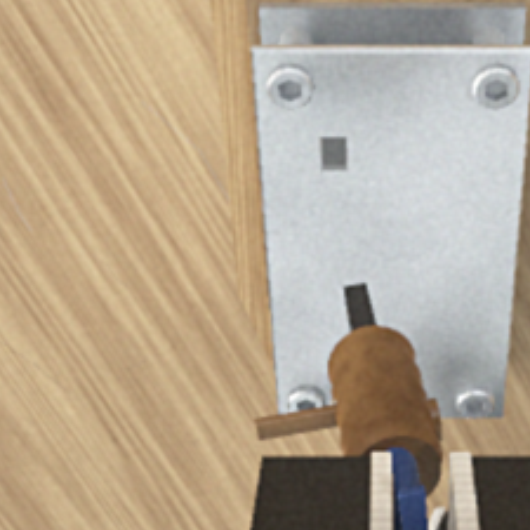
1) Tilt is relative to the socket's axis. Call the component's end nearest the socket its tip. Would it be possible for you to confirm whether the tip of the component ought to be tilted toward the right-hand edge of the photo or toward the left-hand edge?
It ought to be tilted toward the right-hand edge.

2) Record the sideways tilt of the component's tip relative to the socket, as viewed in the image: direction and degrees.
Left, 9°

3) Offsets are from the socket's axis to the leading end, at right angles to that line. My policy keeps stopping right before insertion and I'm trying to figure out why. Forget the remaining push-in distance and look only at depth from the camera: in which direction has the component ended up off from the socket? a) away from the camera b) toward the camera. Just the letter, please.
a

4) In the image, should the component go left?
Yes
